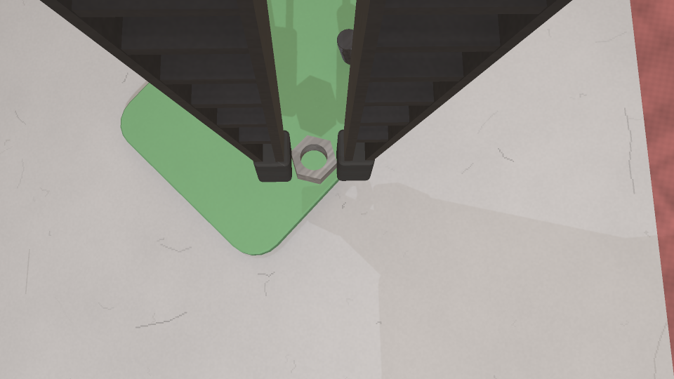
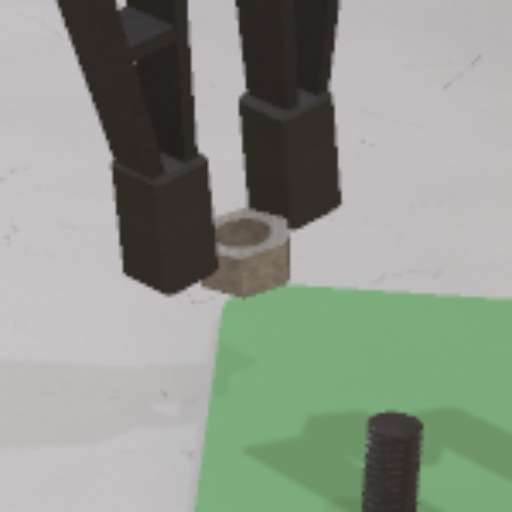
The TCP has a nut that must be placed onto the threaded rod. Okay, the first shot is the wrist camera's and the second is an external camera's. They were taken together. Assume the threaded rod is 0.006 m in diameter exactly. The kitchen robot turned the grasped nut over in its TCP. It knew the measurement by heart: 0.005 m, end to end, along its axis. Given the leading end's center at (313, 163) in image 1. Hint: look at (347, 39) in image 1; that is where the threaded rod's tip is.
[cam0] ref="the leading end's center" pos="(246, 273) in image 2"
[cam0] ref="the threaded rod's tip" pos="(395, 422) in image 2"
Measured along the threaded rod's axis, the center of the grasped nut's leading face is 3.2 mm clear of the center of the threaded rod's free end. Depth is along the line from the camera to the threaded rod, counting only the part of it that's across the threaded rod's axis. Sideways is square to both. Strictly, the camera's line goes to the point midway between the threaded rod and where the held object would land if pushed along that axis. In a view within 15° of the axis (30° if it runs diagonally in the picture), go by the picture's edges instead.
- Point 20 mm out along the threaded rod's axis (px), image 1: (335, 1)
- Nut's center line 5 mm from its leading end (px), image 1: (313, 157)
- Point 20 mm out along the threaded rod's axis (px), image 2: (408, 244)
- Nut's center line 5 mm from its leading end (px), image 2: (242, 234)
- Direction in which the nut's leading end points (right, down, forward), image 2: [0.06, 0.82, 0.57]
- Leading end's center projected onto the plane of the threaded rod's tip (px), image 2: (244, 300)
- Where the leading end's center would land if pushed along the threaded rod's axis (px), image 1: (316, 166)
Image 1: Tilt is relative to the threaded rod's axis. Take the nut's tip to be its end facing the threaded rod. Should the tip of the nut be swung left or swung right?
It should be swung right.
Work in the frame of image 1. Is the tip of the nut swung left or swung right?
It's swung left.
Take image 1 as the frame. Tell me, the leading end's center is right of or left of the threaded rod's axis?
Left
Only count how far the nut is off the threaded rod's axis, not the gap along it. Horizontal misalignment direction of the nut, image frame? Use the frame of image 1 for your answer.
left
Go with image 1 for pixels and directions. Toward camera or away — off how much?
26.8 mm toward the camera.
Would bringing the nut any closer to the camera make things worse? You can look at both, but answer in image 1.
Yes
